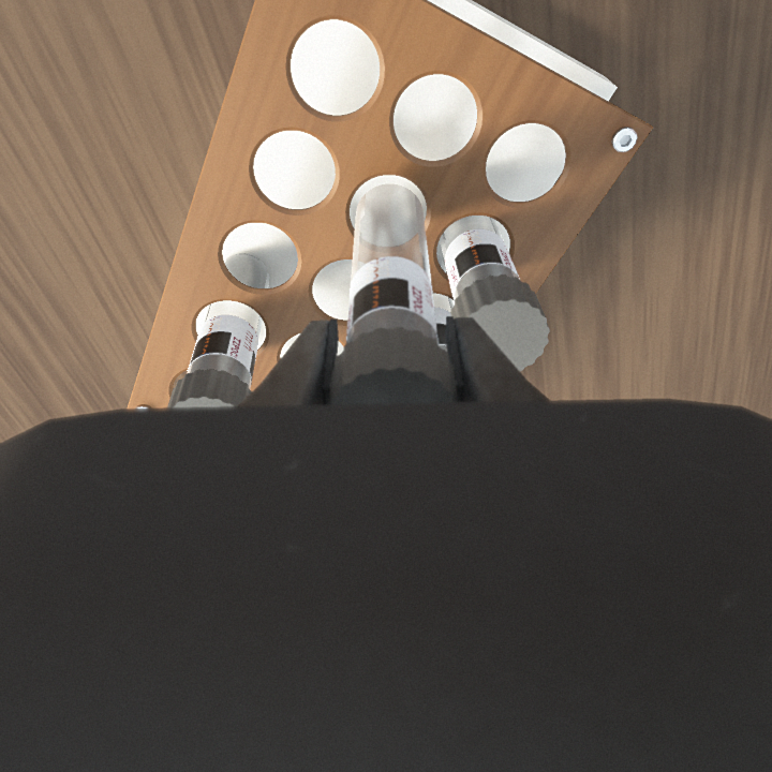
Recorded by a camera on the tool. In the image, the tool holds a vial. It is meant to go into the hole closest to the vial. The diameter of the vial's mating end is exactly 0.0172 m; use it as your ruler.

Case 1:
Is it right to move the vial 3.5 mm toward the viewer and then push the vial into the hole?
No. That move goes the wrong way. Tilt the vial's rear end 2.6° to the right, pivoting on its tip. Move the vial 3.5 mm away from the viewer. Then push it straight in.

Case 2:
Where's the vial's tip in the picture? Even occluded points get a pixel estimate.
x=389, y=214

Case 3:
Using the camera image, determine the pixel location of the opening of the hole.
x=388, y=214

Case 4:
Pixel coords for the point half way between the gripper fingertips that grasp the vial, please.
x=391, y=327

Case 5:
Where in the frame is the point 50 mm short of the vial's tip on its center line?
x=391, y=324

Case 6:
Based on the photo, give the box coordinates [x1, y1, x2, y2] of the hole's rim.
[349, 176, 426, 249]

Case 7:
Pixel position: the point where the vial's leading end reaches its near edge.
x=386, y=185

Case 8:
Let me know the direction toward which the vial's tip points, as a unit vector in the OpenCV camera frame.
[0.00, -0.63, 0.78]

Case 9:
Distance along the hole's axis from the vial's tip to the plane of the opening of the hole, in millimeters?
8.3 mm

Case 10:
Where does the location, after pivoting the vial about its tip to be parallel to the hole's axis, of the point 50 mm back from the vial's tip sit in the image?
x=403, y=323
